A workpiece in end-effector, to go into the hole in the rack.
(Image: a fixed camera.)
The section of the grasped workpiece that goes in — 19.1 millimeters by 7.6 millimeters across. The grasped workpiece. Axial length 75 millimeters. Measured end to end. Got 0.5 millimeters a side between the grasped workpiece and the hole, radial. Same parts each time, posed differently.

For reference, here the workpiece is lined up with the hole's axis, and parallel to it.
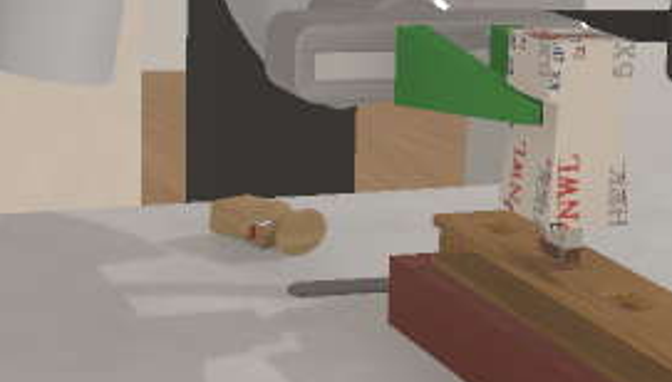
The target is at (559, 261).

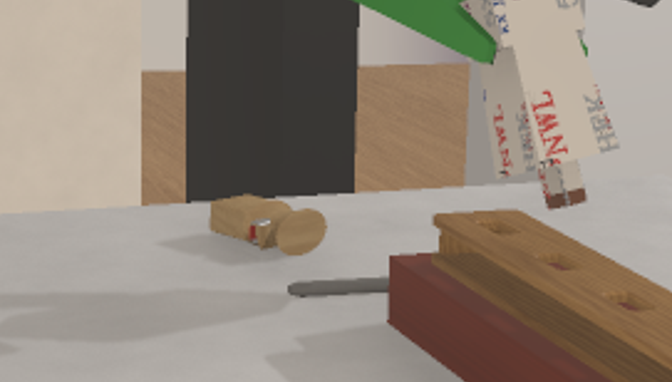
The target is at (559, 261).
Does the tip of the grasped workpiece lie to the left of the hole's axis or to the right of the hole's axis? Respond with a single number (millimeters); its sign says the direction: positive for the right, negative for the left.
1.8
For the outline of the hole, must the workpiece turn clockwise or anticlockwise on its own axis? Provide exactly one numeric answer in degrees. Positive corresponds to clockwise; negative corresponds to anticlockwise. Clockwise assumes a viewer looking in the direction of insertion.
-1
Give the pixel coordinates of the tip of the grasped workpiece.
(567, 205)
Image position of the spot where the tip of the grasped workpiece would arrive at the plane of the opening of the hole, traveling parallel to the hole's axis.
(564, 261)

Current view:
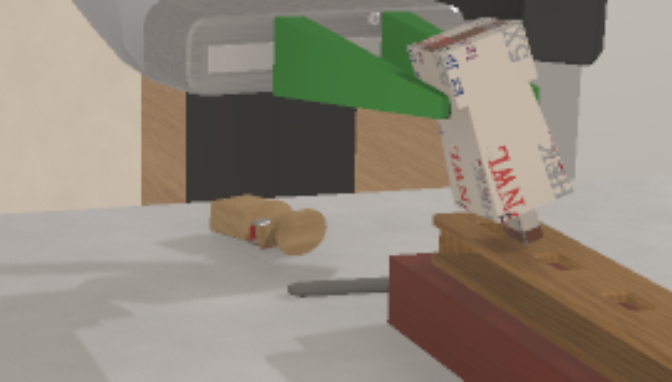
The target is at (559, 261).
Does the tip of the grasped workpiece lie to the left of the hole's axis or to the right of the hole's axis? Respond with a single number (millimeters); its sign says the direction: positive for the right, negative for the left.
-12.3
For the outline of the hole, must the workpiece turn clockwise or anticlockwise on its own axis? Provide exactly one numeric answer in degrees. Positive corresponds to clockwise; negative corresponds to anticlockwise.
0
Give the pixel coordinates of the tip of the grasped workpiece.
(524, 236)
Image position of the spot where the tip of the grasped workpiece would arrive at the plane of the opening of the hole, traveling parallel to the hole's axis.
(524, 241)

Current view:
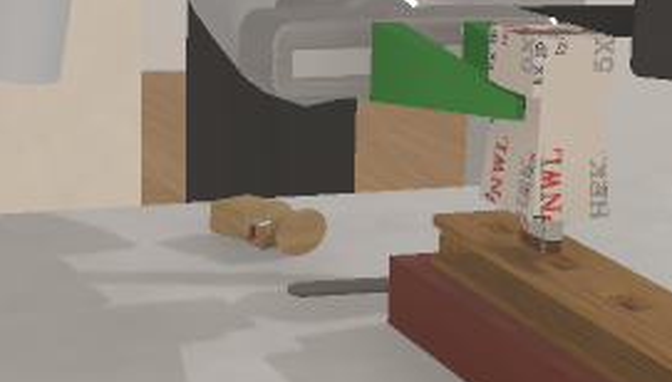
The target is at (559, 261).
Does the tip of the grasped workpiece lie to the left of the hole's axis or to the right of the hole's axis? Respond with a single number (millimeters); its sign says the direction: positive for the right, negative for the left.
-6.6
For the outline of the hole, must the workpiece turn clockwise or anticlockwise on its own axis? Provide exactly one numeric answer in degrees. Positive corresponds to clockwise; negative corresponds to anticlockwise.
3
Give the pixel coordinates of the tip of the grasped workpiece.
(540, 247)
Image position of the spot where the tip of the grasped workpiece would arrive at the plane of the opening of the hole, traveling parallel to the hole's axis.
(540, 251)

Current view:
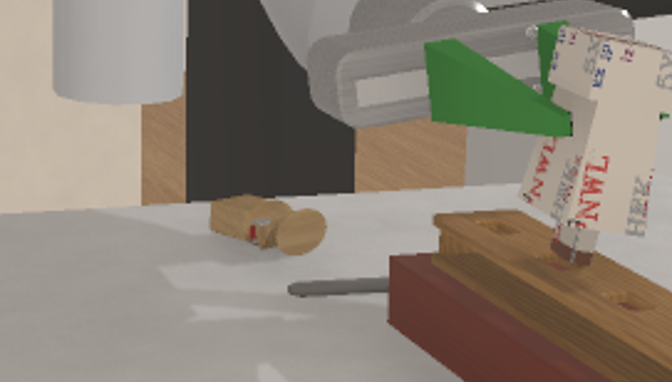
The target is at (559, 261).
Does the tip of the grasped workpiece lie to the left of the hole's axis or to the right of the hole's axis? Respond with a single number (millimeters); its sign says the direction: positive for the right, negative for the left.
3.5
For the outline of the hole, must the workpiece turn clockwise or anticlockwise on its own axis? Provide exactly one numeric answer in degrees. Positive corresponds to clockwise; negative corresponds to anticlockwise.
-2
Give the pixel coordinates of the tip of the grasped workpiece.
(569, 257)
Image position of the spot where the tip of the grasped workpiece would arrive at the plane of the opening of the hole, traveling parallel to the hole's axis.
(569, 266)

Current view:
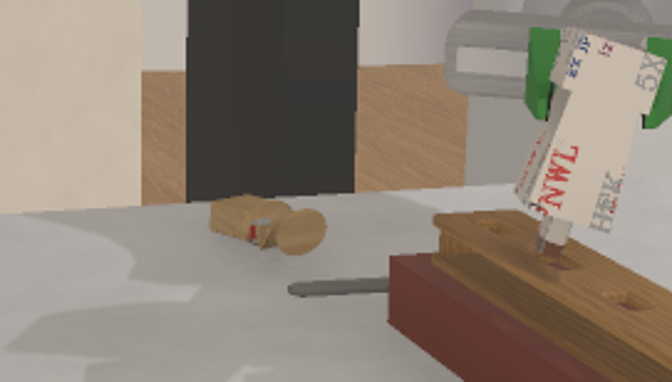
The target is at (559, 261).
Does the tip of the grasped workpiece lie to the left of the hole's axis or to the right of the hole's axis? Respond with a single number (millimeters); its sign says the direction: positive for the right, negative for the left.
-4.4
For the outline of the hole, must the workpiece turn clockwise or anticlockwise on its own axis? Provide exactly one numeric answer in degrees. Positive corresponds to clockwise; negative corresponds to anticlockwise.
-20
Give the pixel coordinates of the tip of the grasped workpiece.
(546, 252)
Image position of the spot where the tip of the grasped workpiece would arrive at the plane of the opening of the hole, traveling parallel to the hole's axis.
(546, 257)

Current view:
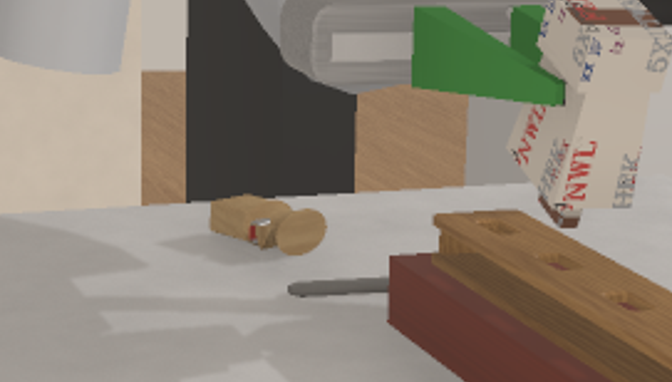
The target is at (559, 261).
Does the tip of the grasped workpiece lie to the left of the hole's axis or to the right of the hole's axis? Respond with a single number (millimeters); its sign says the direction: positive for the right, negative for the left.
-1.5
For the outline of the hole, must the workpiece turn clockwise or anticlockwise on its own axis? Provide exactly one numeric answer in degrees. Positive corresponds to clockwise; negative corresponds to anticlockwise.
1
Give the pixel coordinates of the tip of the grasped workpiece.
(557, 213)
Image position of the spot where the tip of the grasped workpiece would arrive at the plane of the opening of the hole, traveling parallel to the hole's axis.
(554, 259)

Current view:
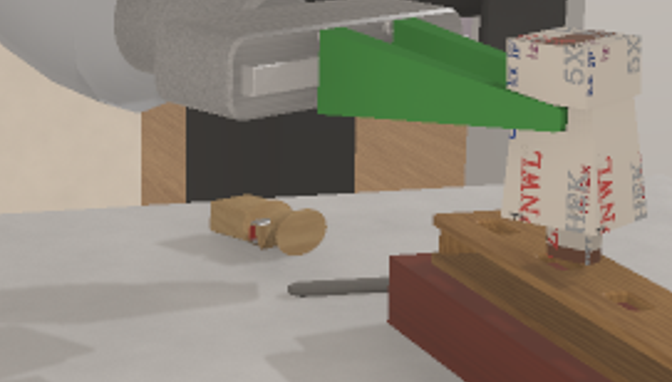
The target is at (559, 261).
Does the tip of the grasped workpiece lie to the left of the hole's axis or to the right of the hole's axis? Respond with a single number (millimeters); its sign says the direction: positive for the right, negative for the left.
5.0
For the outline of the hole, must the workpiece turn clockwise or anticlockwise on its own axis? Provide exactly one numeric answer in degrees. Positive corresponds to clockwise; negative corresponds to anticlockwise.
27
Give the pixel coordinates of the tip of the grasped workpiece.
(573, 258)
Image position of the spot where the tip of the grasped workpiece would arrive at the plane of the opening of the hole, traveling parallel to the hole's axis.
(573, 266)
